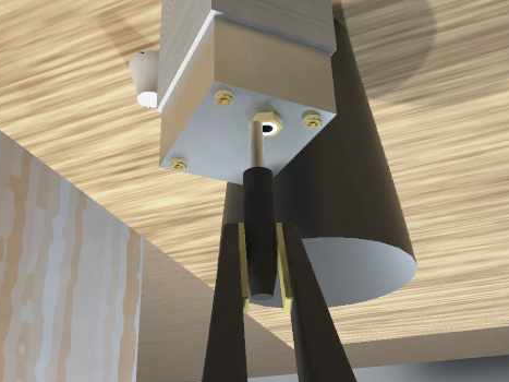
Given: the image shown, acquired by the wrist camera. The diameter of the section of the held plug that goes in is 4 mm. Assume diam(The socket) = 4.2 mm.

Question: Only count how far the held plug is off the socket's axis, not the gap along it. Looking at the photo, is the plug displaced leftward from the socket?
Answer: Yes
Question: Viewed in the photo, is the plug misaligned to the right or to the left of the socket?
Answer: Left
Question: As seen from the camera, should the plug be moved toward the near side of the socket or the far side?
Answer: far
